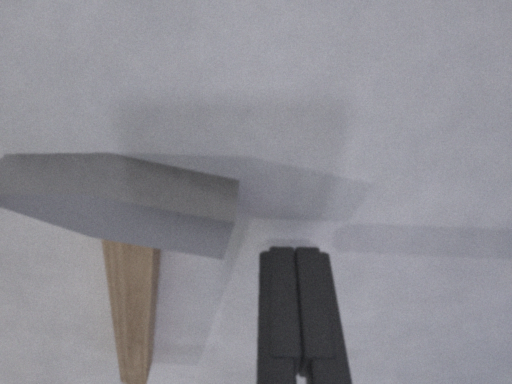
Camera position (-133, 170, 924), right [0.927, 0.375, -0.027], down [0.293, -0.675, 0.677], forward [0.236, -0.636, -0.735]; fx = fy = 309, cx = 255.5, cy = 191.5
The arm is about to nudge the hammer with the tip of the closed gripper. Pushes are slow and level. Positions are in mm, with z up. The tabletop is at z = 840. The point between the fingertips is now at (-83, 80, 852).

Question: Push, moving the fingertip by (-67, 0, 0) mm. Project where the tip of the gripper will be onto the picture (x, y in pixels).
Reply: (116, 213)

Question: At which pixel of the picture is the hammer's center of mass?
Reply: (138, 225)

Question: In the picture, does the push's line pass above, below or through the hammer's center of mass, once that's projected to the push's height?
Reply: Above it

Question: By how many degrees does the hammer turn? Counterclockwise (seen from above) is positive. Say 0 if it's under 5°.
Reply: 25

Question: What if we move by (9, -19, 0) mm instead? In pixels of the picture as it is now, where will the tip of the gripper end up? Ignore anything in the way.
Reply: (290, 288)

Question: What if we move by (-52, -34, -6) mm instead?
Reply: (149, 260)
